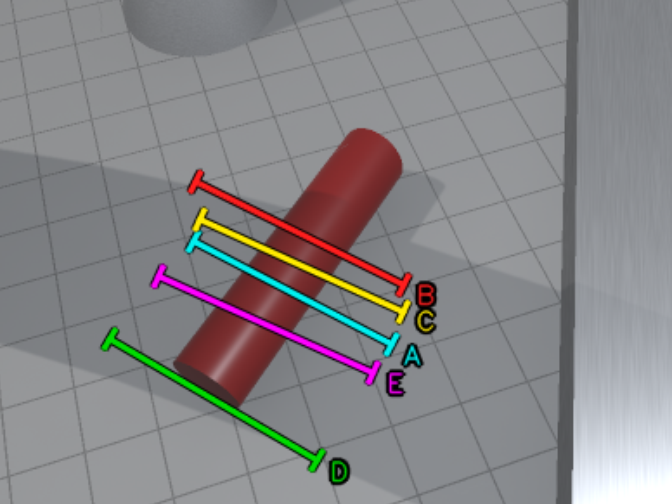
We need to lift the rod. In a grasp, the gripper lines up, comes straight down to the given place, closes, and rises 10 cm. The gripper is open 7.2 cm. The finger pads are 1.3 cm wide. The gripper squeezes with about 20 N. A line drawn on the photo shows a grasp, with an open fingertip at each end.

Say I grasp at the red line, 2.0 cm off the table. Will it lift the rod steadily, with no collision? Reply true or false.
false
